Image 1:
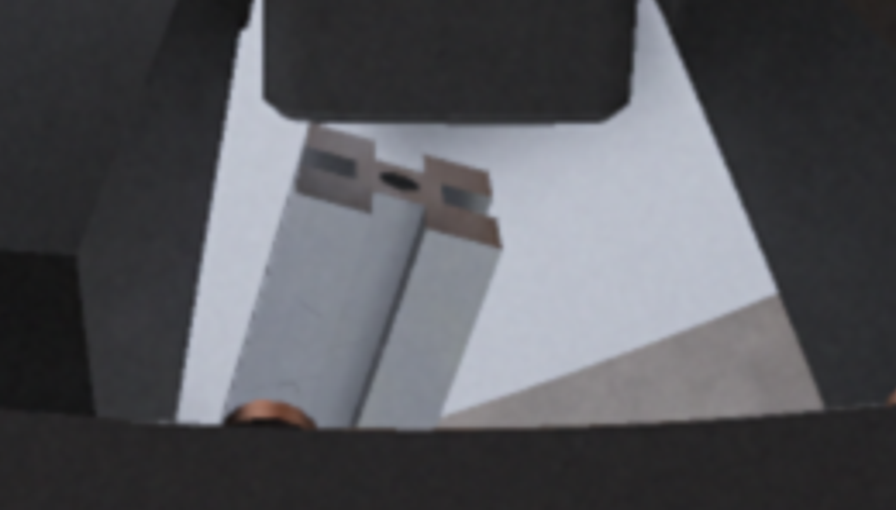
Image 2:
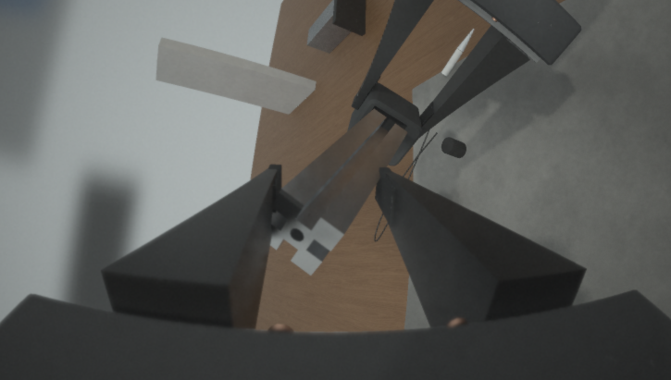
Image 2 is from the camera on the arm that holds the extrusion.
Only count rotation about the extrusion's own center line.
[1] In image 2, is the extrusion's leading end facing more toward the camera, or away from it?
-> away

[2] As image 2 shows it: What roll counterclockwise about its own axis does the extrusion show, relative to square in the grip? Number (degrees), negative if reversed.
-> -26
